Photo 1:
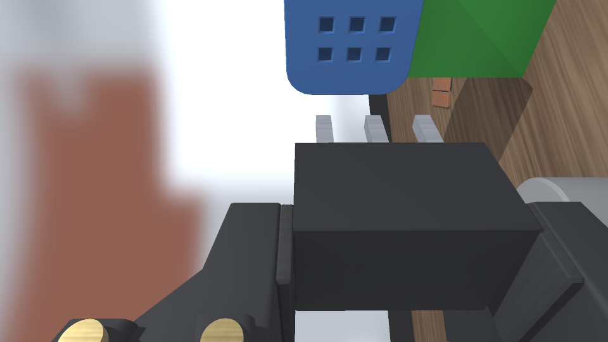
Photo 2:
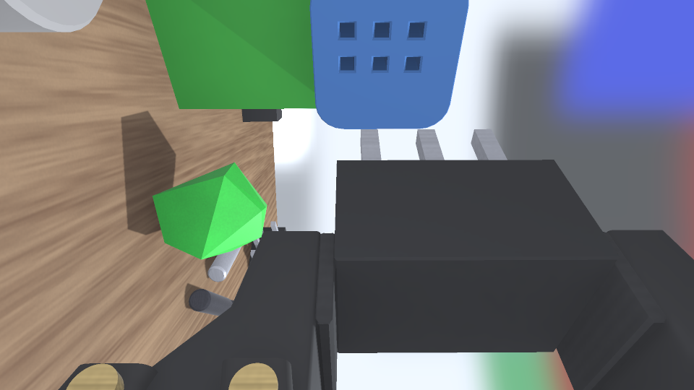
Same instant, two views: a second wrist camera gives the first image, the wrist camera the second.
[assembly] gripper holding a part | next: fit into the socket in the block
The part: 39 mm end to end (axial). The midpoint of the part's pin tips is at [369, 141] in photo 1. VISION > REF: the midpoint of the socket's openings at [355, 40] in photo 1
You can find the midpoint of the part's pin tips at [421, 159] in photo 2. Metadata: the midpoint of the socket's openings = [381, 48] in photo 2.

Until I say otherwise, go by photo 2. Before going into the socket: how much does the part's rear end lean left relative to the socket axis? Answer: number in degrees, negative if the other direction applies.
0
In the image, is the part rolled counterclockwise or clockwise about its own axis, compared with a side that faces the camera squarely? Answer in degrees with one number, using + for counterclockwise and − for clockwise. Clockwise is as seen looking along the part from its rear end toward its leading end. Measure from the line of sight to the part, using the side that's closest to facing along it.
-18
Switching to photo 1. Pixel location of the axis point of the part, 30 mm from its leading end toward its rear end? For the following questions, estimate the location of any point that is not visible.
[392, 234]
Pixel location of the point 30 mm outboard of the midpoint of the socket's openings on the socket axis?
[366, 73]
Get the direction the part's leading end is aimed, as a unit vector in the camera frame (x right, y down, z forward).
[-0.01, -0.65, 0.76]
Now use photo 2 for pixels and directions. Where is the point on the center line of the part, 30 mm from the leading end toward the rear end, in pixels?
[447, 265]
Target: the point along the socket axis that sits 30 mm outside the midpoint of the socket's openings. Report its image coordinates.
[388, 86]
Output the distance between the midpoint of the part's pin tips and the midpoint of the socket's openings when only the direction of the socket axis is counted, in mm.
67.4 mm
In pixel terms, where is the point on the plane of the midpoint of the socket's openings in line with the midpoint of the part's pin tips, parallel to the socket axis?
[393, 46]
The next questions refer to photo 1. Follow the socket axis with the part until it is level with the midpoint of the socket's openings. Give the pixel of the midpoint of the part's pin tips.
[344, 42]
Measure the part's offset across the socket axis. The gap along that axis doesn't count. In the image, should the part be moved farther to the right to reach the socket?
Yes
